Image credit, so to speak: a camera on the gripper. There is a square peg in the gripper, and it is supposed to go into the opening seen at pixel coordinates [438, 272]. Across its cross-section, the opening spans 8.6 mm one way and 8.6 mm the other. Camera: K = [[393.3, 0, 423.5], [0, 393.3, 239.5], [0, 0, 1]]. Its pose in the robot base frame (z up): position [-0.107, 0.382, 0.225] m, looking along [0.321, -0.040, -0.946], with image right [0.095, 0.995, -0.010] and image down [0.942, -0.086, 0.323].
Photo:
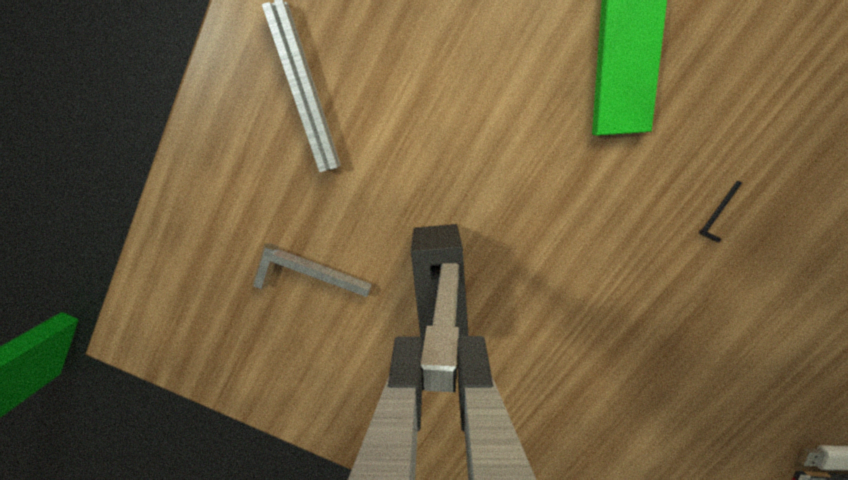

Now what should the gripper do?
Swing the square peg's tail end 7° right and 7° to the near side, pivoting on its leading end. Turn it 4° counterclockwise, as seen from its tail end. Move the square peg 6 mm left and 3 mm to the far side. Then guide it straight in.

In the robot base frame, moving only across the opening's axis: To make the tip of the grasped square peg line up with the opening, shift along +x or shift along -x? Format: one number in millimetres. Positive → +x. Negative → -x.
3

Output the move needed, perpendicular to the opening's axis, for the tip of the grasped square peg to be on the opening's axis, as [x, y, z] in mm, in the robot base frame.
[3.5, -5.6, 0.0]

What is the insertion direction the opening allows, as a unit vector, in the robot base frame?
[0.00, 0.00, -1.00]

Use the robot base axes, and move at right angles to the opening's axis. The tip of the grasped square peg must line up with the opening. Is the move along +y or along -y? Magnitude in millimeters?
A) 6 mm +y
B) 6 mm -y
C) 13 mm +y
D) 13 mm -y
B
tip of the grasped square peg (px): (450, 270)
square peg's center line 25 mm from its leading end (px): (446, 300)
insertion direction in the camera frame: [0.01, -0.32, 0.95]
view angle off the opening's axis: 24°
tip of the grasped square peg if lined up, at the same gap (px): (439, 278)
